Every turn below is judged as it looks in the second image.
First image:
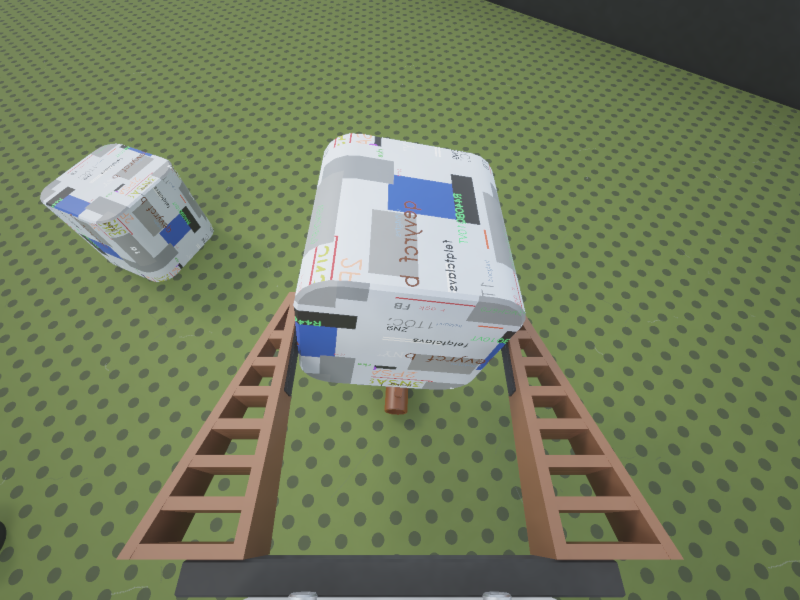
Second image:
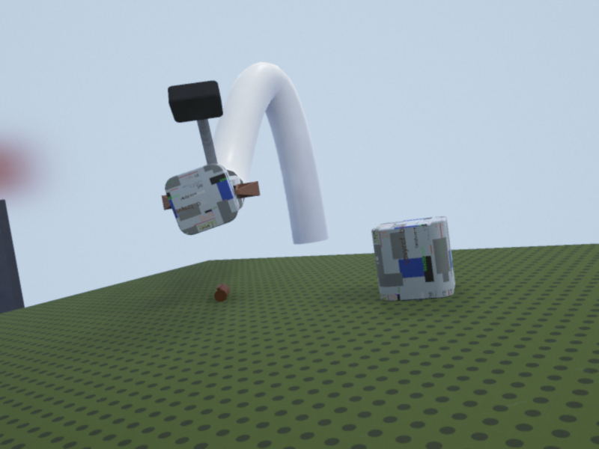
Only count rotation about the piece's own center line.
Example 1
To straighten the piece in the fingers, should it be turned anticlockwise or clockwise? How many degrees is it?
clockwise, 11°

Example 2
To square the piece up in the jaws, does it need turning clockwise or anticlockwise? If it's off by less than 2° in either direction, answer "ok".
clockwise
